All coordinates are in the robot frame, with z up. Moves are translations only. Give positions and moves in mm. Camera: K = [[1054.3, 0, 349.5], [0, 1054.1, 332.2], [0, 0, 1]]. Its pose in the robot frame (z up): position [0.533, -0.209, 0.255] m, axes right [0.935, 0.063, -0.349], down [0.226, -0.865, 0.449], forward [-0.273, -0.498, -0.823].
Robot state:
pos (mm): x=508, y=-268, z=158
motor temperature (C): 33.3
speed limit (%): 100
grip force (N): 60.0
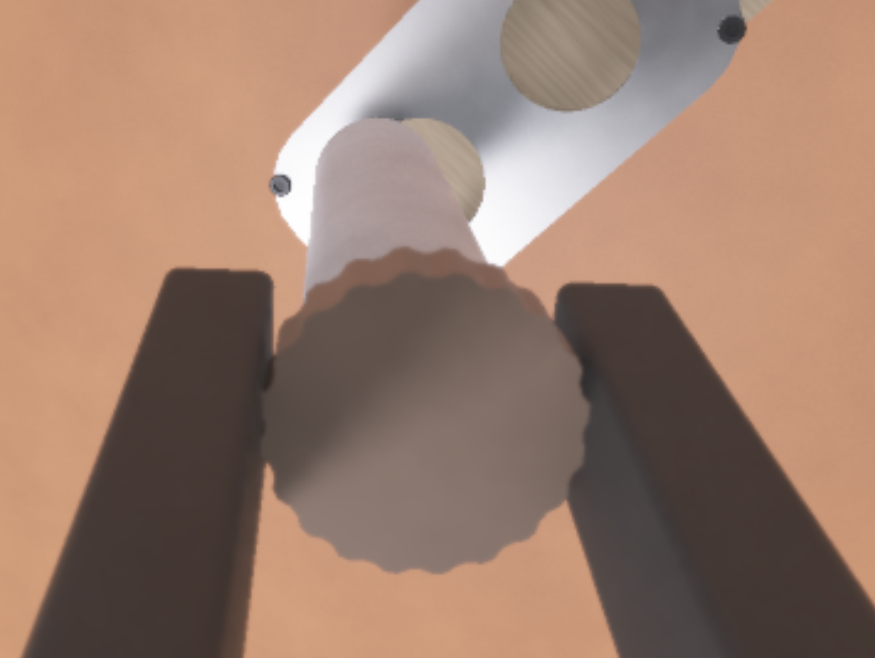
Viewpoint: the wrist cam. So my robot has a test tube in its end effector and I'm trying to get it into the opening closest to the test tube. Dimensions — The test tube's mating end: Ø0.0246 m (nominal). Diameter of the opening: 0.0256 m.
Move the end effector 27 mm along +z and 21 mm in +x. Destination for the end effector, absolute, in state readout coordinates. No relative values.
x=529, y=-268, z=185
